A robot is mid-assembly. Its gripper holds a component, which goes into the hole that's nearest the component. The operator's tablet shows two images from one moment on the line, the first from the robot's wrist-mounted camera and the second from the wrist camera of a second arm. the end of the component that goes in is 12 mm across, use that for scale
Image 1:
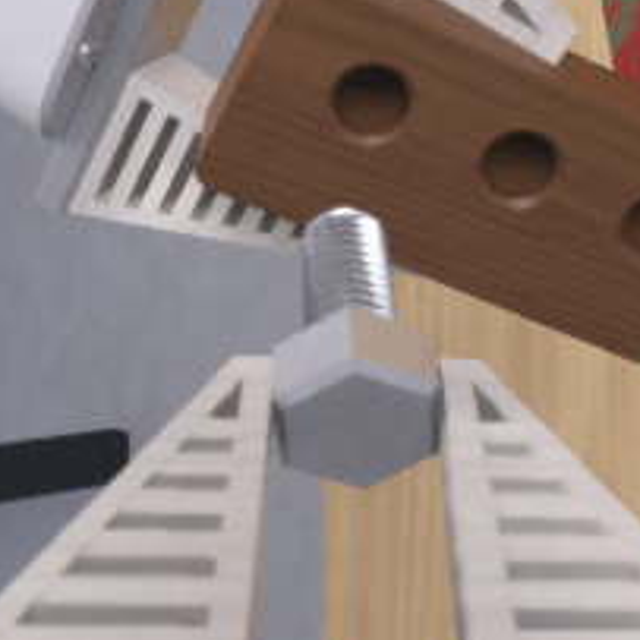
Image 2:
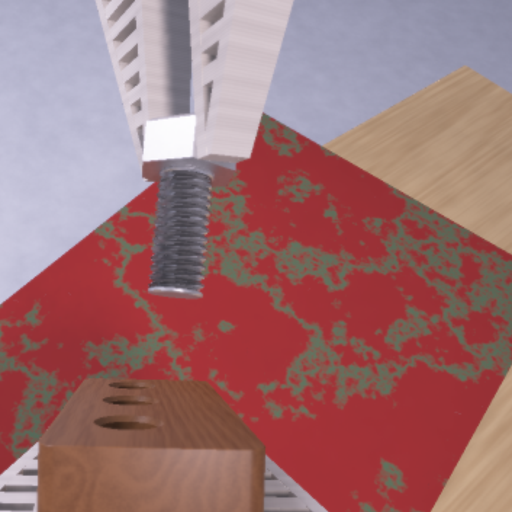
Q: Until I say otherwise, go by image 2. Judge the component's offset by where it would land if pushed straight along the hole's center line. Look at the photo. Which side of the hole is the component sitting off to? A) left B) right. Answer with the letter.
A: B

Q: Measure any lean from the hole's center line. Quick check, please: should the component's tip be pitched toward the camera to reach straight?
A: No

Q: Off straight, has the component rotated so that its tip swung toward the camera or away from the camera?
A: Toward the camera

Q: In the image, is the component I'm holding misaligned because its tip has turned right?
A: No
